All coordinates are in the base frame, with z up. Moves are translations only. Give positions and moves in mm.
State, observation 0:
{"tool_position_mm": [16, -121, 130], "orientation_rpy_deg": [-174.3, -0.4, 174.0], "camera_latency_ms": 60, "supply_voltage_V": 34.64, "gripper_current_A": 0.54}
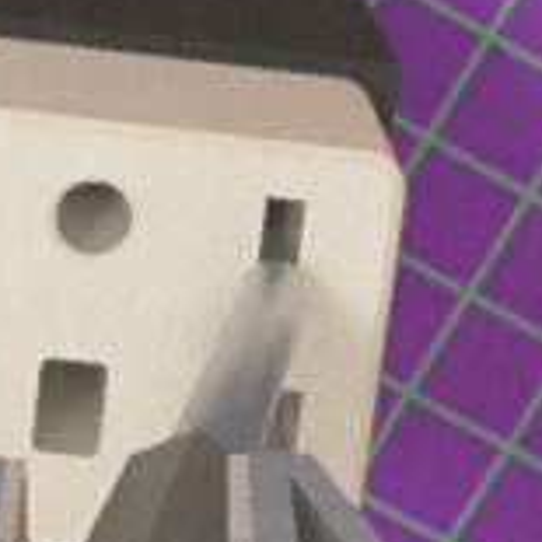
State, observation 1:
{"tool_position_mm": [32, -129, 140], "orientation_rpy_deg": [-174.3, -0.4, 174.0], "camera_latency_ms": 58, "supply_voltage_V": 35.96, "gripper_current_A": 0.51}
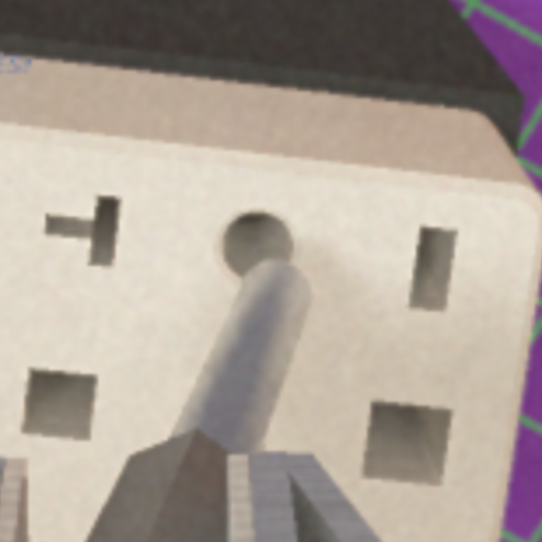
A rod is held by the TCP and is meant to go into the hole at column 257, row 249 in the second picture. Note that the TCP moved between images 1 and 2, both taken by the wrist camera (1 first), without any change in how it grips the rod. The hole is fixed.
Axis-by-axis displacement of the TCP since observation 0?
[16, -8, 10]
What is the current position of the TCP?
[32, -129, 140]
